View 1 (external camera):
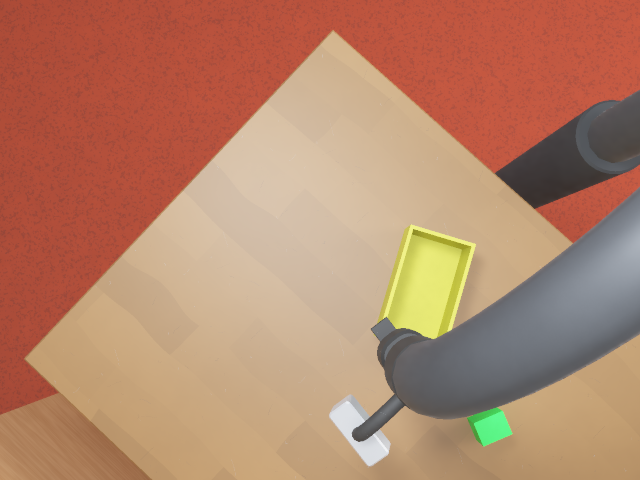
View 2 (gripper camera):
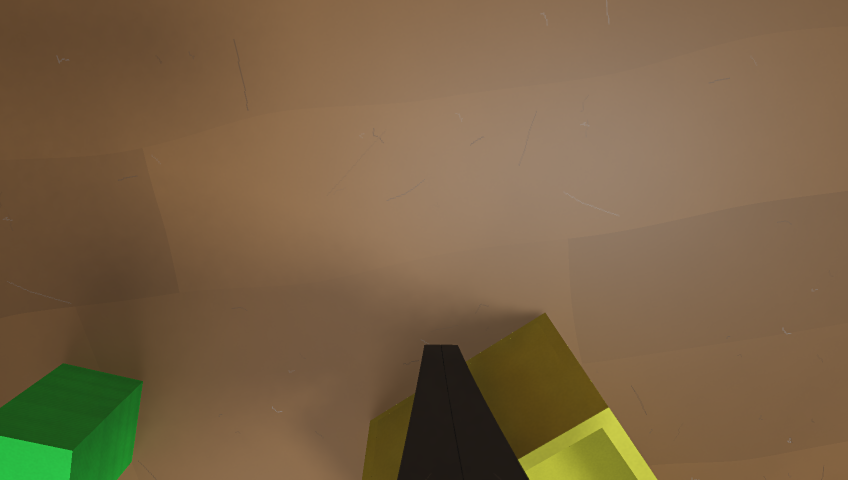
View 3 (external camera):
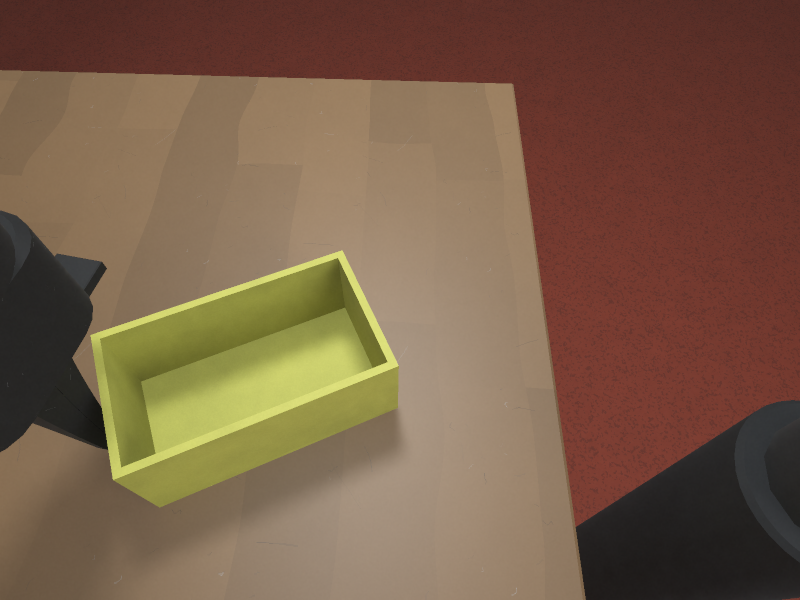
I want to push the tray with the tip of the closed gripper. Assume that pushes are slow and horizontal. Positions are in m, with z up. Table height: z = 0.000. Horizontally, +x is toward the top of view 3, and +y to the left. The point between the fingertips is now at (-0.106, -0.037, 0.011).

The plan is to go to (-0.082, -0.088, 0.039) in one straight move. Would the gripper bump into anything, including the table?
Yes.
